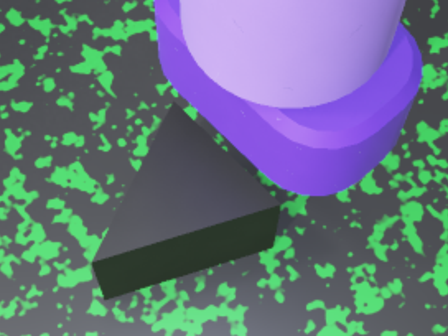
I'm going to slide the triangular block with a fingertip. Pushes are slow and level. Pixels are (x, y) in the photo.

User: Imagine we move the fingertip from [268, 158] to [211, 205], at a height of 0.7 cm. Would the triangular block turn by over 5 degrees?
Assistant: No.
